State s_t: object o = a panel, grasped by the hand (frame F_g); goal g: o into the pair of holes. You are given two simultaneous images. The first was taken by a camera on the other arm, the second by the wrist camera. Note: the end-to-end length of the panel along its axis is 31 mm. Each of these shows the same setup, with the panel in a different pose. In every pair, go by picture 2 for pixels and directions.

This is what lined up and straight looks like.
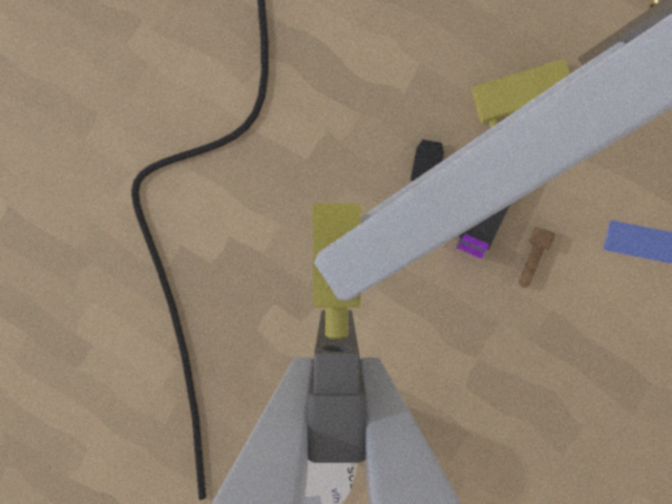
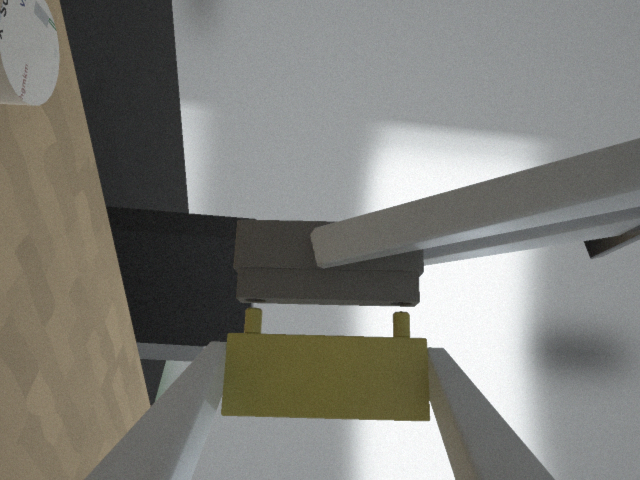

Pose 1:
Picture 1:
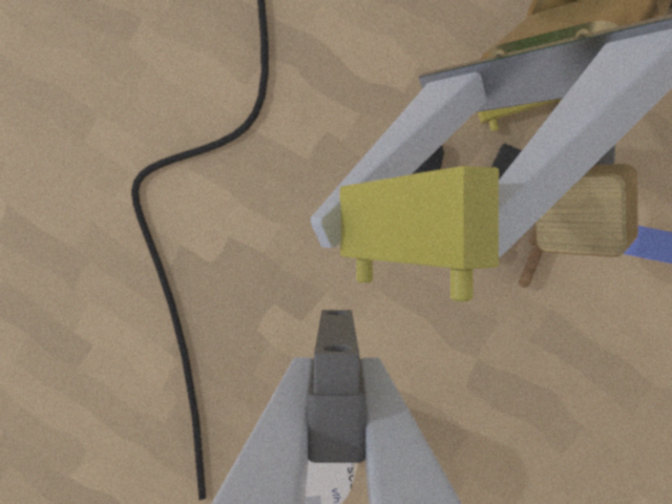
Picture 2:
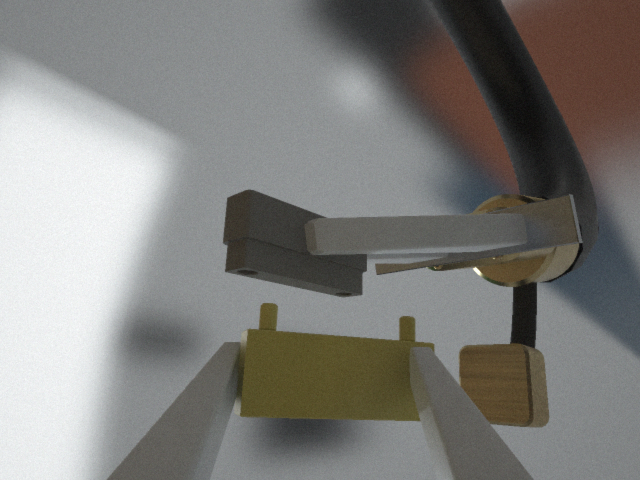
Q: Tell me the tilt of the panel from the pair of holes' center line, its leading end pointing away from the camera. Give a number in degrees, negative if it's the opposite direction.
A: 0
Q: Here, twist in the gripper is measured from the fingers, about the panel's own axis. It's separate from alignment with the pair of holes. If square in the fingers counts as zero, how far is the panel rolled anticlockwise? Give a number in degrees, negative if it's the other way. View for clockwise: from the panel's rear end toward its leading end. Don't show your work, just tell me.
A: -19
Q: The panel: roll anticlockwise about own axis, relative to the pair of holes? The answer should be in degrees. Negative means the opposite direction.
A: 27
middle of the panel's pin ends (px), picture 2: [341, 310]
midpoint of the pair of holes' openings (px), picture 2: [300, 284]

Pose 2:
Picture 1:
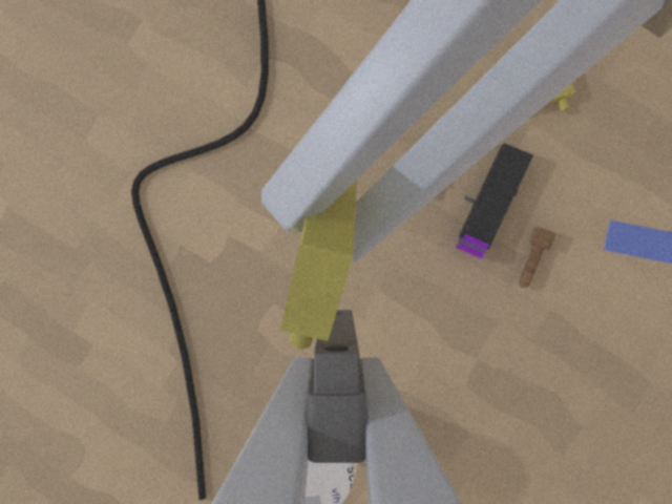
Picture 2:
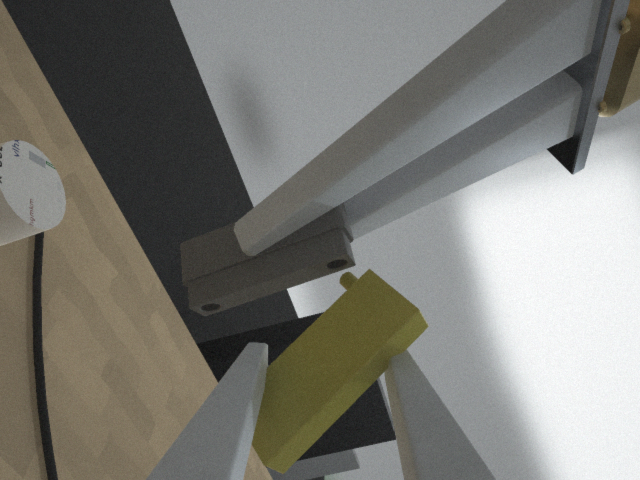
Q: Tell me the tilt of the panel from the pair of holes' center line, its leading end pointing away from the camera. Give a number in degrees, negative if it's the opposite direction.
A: 24
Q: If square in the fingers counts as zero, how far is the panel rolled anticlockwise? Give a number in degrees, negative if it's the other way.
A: 31
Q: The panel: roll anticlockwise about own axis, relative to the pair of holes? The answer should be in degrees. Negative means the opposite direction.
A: 0
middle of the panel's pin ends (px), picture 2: [294, 326]
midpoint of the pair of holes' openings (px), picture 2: [271, 287]

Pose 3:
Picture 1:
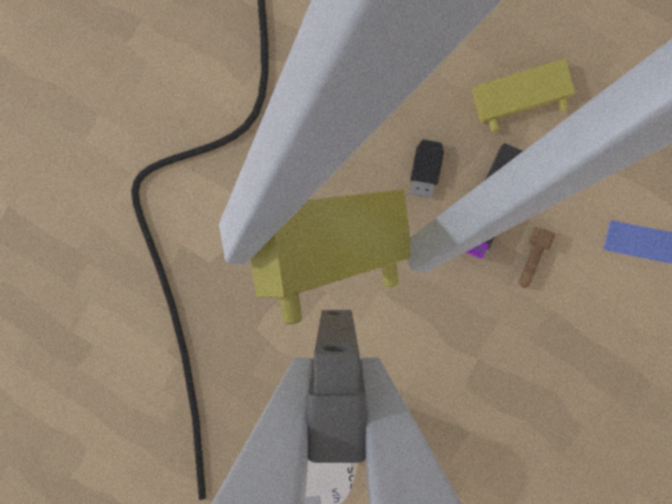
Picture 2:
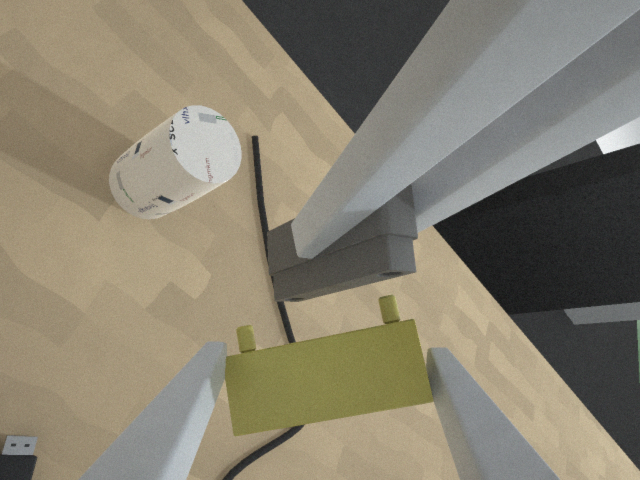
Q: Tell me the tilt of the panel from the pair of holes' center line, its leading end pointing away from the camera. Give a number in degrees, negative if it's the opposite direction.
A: -3
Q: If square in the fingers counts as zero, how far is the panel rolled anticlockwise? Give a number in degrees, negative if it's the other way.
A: 11
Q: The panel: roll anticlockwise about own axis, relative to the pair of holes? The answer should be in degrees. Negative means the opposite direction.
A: -41
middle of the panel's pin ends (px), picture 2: [313, 311]
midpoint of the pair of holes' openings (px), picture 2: [336, 288]
